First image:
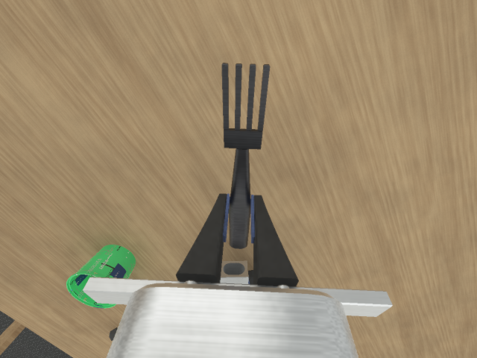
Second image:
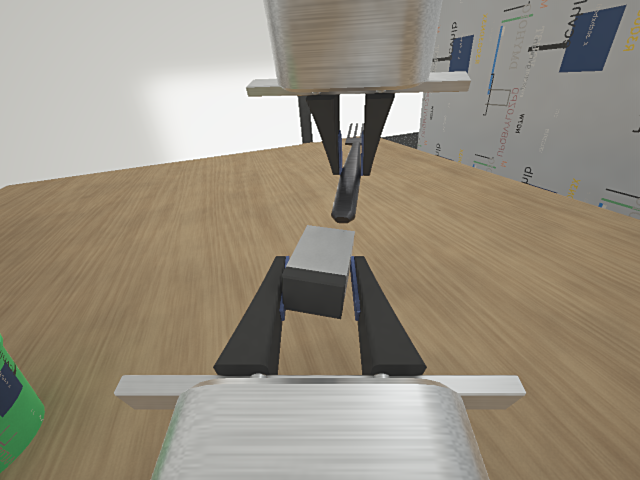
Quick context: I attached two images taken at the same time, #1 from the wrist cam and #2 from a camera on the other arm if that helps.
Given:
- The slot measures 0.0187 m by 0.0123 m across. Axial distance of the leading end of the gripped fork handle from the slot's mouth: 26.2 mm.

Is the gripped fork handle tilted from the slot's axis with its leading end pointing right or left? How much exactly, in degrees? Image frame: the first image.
0°
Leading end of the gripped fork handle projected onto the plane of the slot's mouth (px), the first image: [237, 269]
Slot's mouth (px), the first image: [233, 268]

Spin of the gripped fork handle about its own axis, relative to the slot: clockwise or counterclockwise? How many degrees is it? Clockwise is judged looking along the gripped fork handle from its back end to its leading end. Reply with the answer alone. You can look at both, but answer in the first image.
Clockwise, 4°
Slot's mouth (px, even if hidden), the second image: [329, 242]
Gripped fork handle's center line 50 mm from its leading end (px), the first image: [240, 204]
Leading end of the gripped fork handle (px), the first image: [238, 246]

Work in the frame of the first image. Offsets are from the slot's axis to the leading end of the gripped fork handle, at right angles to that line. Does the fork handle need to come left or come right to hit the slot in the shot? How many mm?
Left, 3.0 mm

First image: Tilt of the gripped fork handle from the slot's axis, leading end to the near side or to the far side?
Far side

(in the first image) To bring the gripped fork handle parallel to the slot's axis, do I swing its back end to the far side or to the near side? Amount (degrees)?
Far side, 16°
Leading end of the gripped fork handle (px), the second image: [342, 220]

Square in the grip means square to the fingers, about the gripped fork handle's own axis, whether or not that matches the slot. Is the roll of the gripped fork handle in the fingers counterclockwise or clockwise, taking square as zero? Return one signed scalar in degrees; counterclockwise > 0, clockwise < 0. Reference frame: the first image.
0
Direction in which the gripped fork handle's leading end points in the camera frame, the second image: [-0.18, 0.71, -0.68]
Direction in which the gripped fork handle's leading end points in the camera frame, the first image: [-0.02, 0.74, 0.67]
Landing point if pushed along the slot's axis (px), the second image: [335, 242]
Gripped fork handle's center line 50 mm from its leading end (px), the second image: [351, 173]

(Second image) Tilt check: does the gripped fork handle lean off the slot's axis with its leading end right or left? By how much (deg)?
Right, 4°
